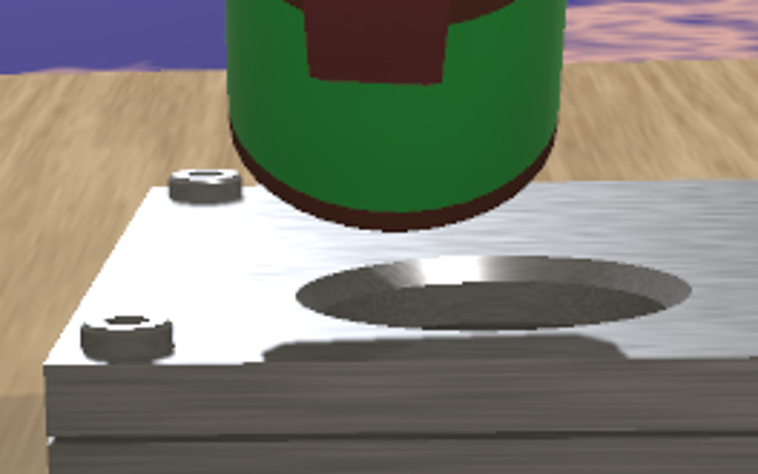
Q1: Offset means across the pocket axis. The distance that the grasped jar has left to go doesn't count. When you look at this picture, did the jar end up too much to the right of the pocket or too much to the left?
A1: left
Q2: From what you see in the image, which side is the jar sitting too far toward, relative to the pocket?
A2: The left
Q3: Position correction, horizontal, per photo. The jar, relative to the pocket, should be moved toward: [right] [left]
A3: Right
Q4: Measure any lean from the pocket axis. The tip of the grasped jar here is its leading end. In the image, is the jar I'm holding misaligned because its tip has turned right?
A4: No
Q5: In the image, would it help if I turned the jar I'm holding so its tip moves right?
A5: Yes
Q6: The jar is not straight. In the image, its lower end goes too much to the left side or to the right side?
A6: left
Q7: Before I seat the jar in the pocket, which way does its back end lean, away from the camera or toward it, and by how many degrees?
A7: Toward the camera, by 34 degrees.
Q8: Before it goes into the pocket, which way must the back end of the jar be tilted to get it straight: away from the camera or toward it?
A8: The back end must be tilted 34° away from the camera.
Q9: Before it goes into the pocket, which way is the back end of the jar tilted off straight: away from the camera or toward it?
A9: The back end is tilted 34° toward the camera.
